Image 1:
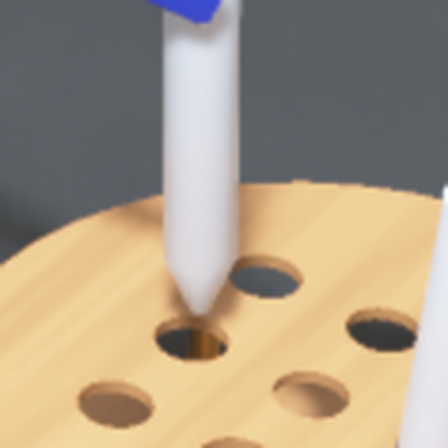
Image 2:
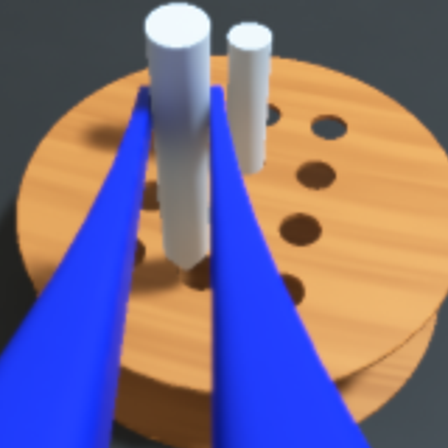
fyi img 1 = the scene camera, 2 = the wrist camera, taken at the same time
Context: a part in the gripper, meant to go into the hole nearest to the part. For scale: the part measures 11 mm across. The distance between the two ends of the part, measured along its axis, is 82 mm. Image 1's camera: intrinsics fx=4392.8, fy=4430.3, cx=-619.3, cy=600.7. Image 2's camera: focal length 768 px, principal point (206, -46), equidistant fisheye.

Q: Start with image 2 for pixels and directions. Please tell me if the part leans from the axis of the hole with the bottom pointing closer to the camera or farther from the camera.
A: farther

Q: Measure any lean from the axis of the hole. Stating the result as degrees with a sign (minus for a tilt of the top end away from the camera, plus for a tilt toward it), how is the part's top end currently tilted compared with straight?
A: +7°

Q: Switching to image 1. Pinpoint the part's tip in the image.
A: (199, 309)

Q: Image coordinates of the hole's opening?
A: (191, 339)

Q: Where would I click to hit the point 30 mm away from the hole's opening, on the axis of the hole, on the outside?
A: (216, 174)

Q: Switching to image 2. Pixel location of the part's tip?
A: (186, 265)

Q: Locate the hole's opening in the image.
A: (201, 272)

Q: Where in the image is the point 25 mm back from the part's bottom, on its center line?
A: (184, 211)

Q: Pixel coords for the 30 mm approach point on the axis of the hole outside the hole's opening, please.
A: (200, 194)

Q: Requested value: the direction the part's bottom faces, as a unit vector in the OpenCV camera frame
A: [0.00, 0.80, 0.61]

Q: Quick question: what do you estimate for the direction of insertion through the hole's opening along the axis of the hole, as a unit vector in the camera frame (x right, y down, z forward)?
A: [0.00, 0.86, 0.51]

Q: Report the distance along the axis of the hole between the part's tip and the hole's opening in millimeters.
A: 3.1 mm

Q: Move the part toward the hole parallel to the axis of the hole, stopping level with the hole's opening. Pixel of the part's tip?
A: (186, 272)

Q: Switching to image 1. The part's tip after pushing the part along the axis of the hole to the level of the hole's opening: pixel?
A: (197, 326)
